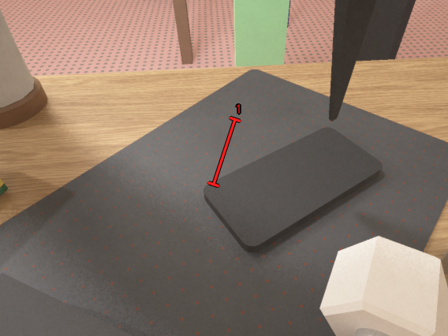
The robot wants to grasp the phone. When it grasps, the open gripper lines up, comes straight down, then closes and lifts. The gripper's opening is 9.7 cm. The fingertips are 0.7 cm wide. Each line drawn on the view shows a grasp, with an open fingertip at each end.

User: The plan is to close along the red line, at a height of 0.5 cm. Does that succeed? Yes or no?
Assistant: No
